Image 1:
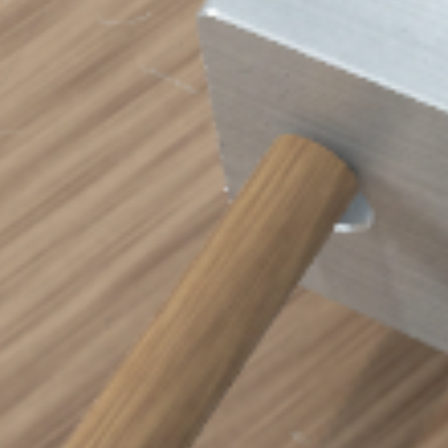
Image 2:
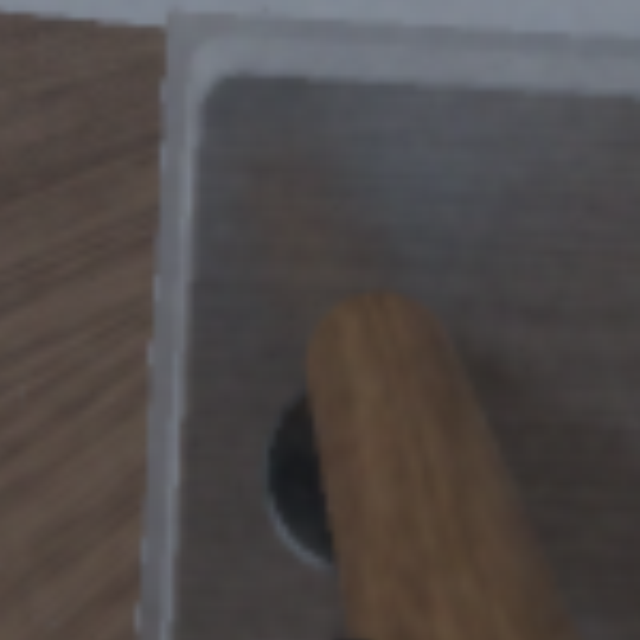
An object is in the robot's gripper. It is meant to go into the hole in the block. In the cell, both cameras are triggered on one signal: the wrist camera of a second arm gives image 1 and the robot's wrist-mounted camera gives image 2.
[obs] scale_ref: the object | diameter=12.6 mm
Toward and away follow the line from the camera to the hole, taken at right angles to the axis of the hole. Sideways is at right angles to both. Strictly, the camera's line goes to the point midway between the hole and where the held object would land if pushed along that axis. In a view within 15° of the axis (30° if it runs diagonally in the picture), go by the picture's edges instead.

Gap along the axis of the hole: 1.2 mm
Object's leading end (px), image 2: (381, 369)
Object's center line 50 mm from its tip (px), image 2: (445, 585)
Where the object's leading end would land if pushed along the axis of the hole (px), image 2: (379, 365)

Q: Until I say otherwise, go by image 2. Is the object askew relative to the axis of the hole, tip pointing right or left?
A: Right
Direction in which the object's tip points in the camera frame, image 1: [0.53, -0.76, 0.38]
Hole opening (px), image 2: (362, 475)
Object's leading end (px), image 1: (315, 167)
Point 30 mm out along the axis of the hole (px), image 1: (202, 376)
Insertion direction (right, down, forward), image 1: [0.50, -0.77, 0.40]

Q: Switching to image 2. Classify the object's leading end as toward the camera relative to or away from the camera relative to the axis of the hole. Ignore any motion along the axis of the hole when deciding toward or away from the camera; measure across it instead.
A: Toward

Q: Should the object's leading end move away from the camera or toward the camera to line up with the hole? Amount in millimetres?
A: Away, 7.7 mm
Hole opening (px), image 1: (316, 192)
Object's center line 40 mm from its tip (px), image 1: (144, 421)
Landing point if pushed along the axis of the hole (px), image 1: (320, 160)

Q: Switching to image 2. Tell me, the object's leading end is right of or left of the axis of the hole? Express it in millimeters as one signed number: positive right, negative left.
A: 4.6

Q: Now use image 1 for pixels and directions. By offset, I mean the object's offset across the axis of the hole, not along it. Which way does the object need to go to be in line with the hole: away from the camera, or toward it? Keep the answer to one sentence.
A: It needs to go away from the camera.

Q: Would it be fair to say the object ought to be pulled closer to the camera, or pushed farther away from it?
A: pushed
